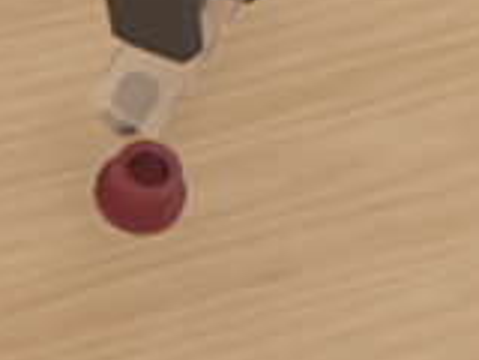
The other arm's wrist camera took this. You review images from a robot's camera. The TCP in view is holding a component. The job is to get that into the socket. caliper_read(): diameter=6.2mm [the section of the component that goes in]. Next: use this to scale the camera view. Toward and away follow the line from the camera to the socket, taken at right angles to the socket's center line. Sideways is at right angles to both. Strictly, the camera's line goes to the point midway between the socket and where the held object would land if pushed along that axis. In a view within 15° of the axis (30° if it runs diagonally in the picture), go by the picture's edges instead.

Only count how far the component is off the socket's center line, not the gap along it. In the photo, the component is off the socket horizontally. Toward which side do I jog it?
The right side

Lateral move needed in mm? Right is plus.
5.9 mm

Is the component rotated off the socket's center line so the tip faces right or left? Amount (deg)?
left, 9 degrees

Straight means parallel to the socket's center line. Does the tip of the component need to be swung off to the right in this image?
Yes.

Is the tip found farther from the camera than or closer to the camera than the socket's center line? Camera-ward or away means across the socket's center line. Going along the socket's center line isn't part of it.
farther

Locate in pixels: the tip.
(122, 119)

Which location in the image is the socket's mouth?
(148, 167)

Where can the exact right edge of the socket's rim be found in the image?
(170, 174)

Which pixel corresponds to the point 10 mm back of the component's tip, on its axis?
(145, 80)

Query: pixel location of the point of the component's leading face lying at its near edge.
(117, 135)

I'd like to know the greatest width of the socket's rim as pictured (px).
45 px

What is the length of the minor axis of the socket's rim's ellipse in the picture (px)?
36 px

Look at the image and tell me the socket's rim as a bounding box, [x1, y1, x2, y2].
[126, 149, 171, 186]

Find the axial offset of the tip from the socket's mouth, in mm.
2.4 mm

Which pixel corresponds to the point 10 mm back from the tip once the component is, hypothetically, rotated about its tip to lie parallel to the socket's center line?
(134, 77)

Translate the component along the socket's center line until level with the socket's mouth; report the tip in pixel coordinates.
(119, 129)
